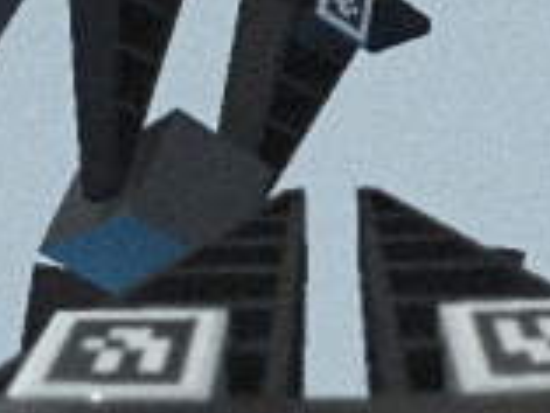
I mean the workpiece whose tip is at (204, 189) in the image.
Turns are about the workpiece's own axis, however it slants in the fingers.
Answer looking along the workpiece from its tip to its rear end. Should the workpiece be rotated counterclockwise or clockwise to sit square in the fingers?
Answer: Counterclockwise
